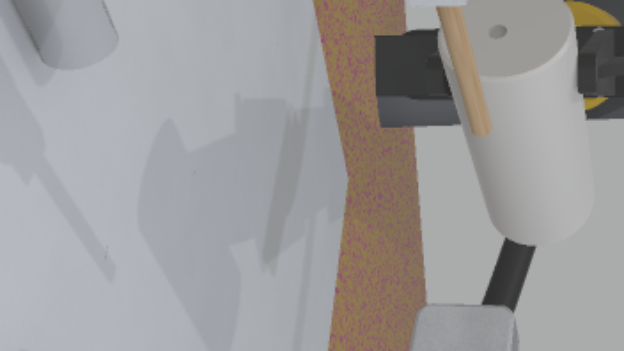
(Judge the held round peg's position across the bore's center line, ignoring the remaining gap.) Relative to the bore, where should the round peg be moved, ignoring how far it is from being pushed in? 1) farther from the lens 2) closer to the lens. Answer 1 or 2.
1
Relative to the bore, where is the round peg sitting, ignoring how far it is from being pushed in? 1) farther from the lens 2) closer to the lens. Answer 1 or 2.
2
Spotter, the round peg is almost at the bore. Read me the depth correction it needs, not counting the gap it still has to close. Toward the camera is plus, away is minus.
-29.6 mm
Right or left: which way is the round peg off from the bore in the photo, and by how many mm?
Left, 8.5 mm
